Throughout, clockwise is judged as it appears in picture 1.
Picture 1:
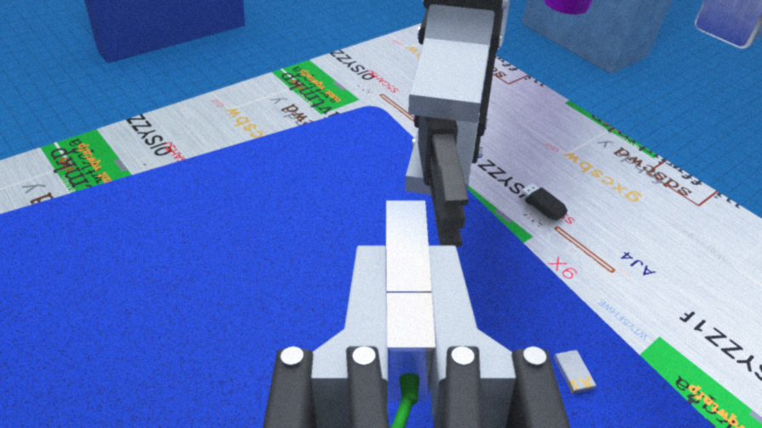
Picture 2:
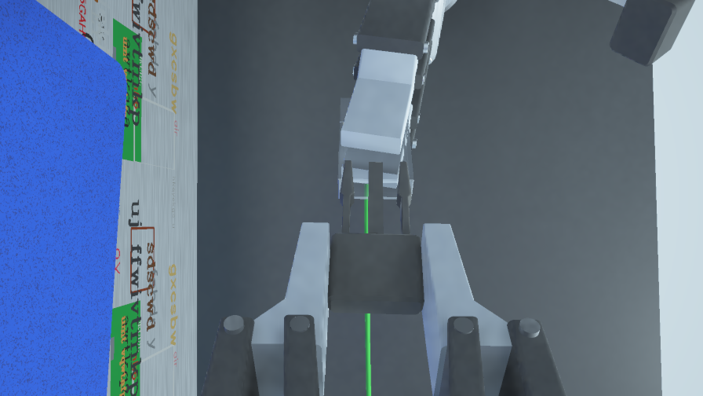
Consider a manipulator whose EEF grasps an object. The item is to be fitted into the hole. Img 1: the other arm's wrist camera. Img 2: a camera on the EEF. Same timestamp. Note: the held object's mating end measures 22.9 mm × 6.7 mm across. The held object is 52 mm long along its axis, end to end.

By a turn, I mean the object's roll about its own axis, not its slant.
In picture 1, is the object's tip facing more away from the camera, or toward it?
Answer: toward
